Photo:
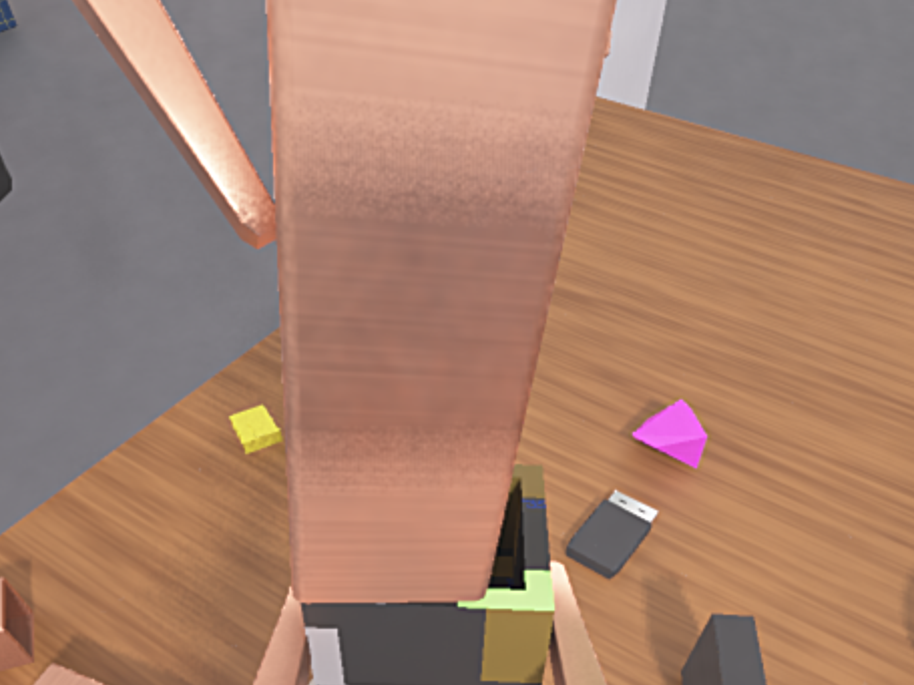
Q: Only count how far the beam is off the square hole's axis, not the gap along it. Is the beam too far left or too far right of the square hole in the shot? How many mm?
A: Left, 8.4 mm
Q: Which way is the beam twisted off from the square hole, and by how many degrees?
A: Counterclockwise, 10°
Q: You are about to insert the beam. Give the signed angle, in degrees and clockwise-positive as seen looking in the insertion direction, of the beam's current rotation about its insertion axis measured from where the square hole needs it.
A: -10°
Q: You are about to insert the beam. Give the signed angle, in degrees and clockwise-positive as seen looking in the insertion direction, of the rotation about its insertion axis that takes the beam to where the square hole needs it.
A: +10°
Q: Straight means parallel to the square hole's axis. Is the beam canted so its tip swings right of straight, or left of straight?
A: Left
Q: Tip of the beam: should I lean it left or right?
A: Right.
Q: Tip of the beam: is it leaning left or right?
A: Left.
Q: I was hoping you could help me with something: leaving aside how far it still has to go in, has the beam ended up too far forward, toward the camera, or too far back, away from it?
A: forward
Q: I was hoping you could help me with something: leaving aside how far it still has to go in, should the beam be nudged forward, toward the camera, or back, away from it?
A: back
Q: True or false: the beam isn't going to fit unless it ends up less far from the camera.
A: False
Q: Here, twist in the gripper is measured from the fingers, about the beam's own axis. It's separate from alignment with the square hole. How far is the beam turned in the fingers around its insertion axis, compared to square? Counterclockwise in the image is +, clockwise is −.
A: -25°
